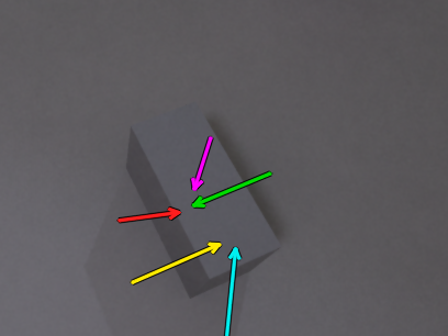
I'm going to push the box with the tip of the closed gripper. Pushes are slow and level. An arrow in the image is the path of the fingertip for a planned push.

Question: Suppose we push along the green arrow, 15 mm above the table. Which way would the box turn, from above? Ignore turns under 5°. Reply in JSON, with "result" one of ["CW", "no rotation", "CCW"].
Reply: {"result": "no rotation"}
